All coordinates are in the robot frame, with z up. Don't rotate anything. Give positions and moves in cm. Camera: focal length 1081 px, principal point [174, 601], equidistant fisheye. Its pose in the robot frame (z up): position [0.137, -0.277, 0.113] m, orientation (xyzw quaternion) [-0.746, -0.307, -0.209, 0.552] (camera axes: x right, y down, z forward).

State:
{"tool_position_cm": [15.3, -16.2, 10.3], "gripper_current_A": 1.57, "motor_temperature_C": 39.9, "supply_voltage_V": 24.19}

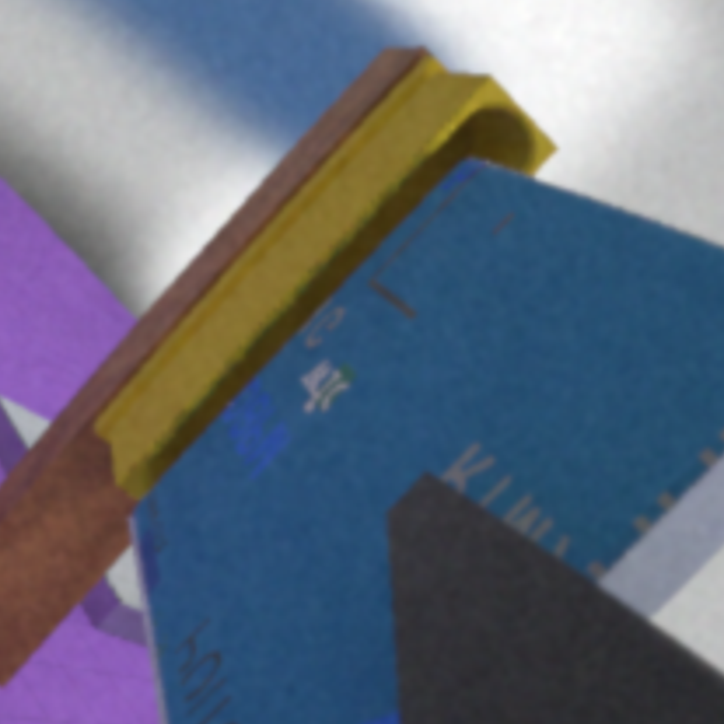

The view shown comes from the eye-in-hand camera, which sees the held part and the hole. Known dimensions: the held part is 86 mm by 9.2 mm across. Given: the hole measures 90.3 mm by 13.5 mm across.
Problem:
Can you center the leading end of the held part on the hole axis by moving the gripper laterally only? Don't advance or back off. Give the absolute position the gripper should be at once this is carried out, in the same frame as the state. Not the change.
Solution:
[15.2, -16.2, 11.1]
